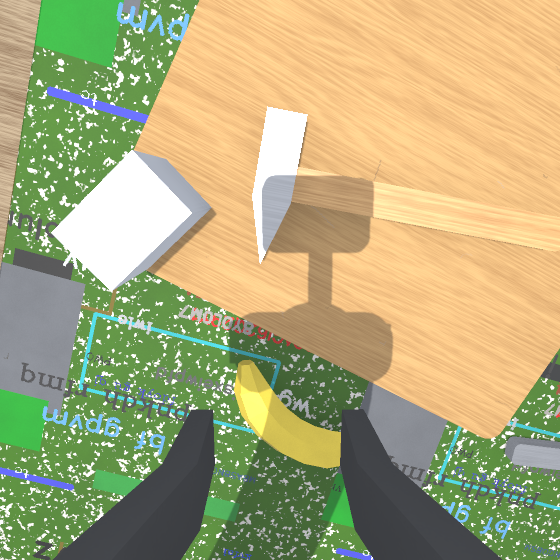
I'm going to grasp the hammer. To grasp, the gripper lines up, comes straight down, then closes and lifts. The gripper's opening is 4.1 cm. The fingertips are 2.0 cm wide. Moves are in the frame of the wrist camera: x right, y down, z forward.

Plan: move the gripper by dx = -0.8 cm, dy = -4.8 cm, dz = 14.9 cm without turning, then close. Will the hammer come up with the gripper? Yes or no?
No

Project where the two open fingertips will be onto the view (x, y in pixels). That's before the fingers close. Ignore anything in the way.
[236, 285] and [297, 285]

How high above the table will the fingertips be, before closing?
1.8 cm

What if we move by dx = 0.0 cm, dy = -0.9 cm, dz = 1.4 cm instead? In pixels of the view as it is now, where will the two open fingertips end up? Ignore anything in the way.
[220, 398] and [335, 398]

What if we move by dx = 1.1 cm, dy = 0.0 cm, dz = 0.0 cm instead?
[249, 437] and [376, 437]

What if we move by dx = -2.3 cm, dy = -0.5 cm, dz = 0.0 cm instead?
[143, 422] and [270, 422]

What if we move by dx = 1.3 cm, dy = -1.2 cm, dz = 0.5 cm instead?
[255, 397] and [377, 397]

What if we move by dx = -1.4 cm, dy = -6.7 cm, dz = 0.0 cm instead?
[169, 229] and [296, 229]

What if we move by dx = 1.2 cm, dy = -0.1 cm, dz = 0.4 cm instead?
[253, 431] and [376, 430]

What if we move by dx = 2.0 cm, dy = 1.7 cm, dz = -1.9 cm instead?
[275, 525] and [422, 525]

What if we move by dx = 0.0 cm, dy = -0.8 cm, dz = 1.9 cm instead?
[222, 398] and [333, 398]
